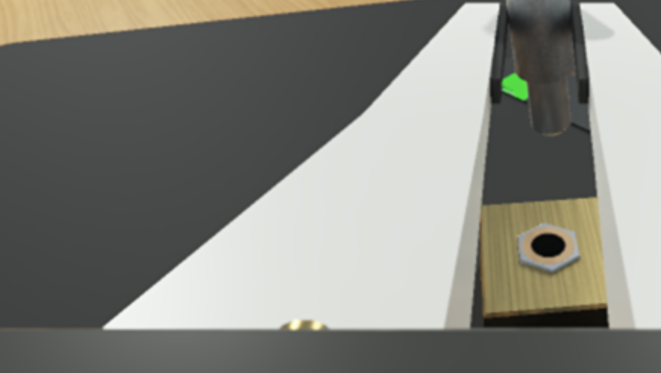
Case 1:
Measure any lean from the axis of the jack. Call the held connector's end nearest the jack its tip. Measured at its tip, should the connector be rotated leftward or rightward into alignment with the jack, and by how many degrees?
Leftward, 6°
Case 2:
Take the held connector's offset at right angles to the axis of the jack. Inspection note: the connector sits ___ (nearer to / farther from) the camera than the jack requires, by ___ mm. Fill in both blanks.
Nearer to, 13 mm
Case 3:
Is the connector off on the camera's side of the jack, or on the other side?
the camera's side
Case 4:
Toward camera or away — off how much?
13 mm toward the camera.
